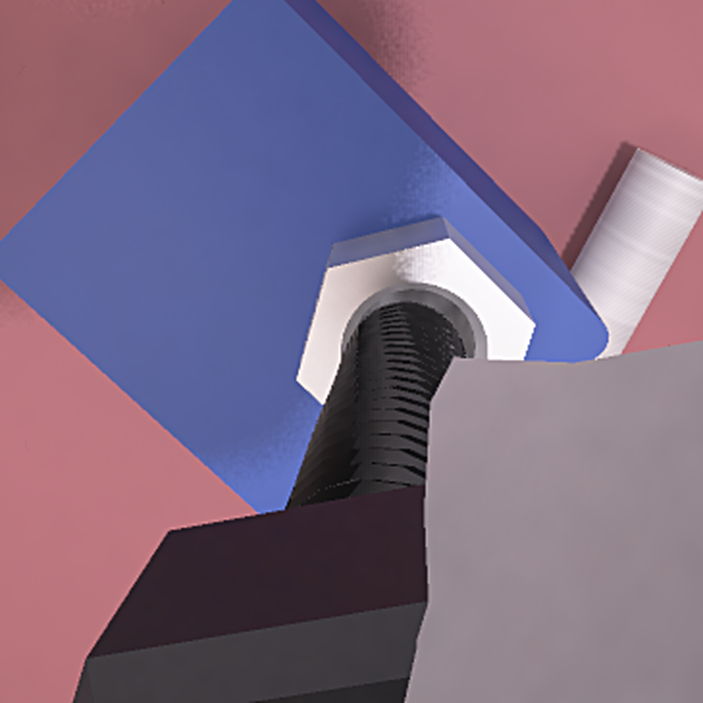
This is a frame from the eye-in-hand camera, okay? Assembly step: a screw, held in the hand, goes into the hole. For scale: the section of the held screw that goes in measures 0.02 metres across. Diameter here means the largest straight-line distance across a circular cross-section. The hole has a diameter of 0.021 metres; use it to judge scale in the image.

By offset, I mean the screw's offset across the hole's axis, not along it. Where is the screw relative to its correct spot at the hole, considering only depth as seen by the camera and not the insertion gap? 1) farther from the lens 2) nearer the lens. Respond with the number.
2
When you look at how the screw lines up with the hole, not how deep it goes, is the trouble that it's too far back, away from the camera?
No
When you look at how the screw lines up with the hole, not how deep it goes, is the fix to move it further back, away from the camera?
Yes
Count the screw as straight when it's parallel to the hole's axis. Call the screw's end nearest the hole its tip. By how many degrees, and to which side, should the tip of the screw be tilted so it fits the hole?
3° to the left
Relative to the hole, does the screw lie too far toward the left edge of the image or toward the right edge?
It lies too far toward the left edge.
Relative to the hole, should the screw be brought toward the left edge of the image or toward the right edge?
It should be brought toward the right edge.
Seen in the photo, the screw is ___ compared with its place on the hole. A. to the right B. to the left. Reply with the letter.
B
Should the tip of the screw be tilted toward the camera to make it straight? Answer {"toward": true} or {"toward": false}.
{"toward": true}
